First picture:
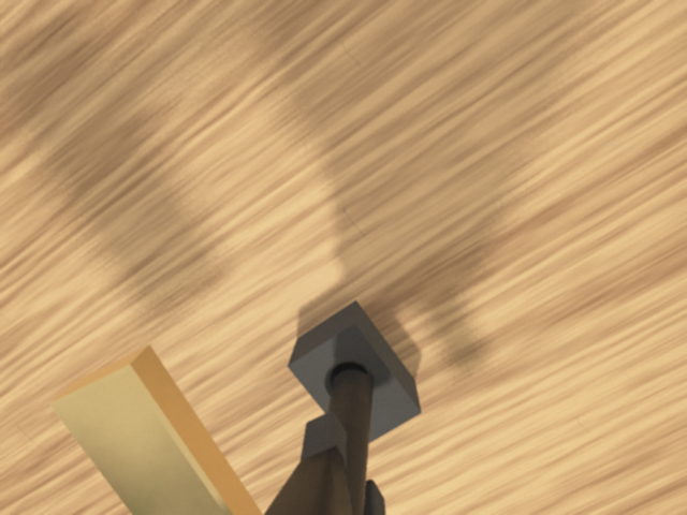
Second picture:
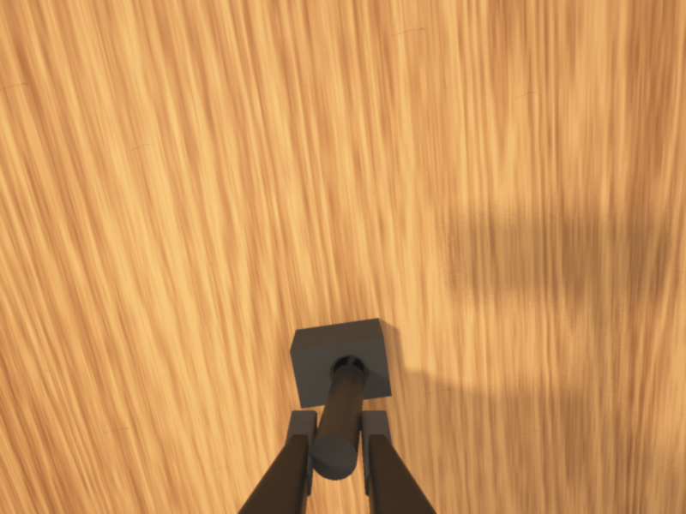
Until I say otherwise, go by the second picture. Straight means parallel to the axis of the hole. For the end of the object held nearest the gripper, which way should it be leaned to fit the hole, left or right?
right

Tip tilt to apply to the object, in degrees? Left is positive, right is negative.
+6°

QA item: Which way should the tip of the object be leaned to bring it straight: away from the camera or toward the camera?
The tip should be leaned 8° toward the camera.

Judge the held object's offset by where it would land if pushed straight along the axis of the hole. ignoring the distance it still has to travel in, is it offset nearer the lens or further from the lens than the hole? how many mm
further from the lens, 1.4 mm

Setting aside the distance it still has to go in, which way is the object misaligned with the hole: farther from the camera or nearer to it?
Farther
